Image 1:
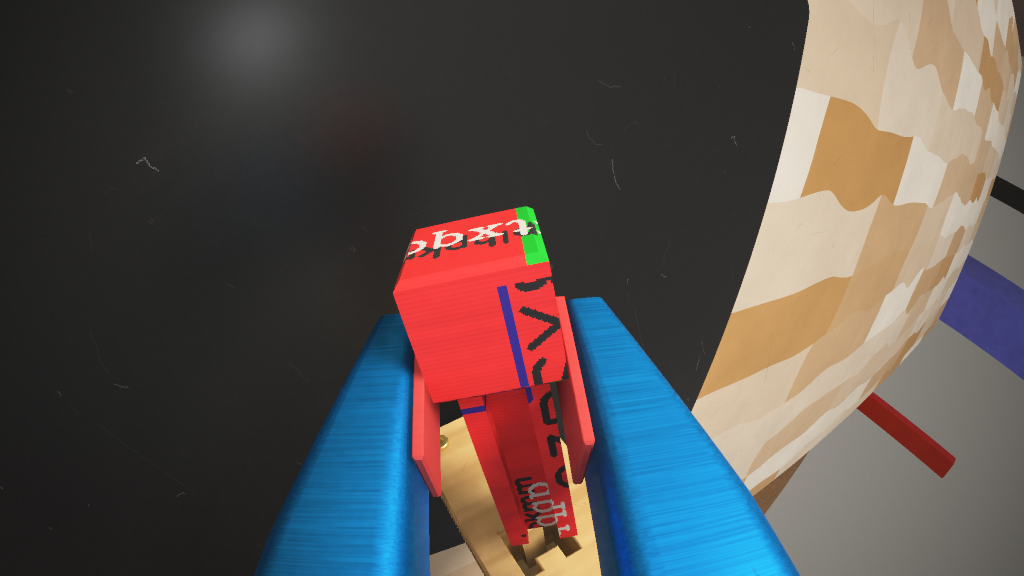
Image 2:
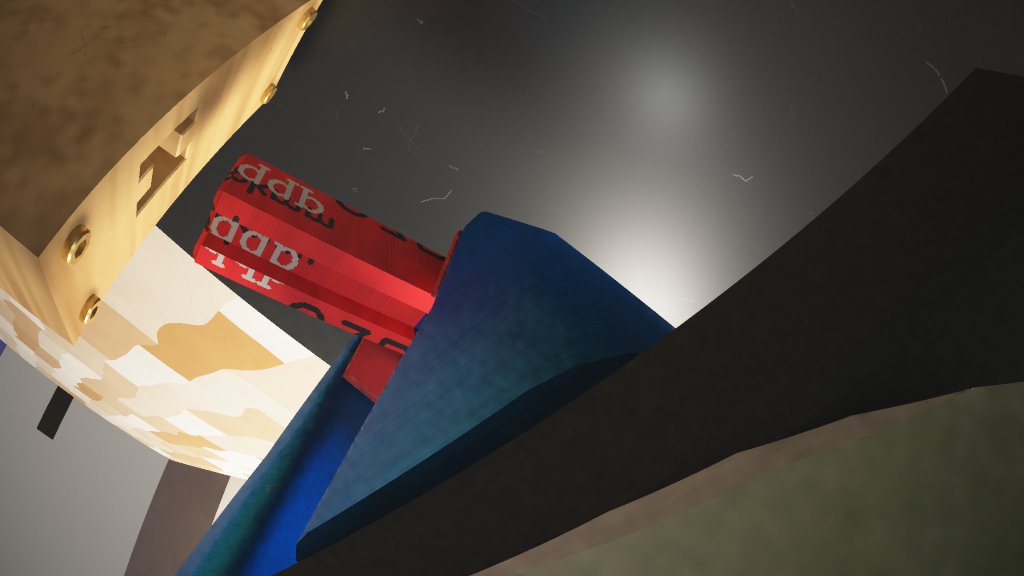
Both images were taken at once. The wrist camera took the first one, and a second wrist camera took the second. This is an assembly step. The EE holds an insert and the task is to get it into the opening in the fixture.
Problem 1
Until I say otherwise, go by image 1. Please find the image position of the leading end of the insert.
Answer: (541, 517)

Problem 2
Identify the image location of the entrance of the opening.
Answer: (538, 540)

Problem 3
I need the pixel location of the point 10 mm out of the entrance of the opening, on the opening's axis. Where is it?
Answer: (535, 522)

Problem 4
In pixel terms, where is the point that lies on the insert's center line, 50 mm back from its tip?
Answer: (491, 325)

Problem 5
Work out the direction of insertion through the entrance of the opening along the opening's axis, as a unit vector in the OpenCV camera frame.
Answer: [0.13, 0.79, 0.60]

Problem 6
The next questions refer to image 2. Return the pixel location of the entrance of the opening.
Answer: (166, 161)

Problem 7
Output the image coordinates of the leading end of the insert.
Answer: (215, 203)

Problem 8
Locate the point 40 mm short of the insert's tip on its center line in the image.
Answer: (424, 304)

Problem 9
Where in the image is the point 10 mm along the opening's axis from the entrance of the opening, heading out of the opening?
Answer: (215, 195)

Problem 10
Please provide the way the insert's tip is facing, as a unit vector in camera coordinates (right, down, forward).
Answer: [-0.76, -0.40, -0.52]

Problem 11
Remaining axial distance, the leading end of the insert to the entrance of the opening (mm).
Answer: 10.5 mm

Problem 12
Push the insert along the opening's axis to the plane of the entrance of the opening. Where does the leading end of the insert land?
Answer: (165, 167)

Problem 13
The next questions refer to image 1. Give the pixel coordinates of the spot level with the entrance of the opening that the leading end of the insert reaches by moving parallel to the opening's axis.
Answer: (545, 536)

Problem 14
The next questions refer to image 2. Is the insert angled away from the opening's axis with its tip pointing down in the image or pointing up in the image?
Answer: Down

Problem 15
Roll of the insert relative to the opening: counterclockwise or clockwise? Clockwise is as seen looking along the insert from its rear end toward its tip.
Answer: Clockwise

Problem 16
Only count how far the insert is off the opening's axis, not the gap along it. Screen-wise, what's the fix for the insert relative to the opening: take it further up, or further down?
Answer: Take it further up on the screen.

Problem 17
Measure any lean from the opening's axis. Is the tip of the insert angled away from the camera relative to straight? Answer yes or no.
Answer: no

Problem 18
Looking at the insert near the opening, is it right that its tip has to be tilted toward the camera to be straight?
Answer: No

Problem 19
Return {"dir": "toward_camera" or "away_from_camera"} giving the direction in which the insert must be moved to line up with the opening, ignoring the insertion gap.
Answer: {"dir": "toward_camera"}

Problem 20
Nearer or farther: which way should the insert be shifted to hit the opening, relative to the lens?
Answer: Nearer

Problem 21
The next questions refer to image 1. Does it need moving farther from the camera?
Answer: No.

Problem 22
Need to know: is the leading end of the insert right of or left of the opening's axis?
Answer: Right
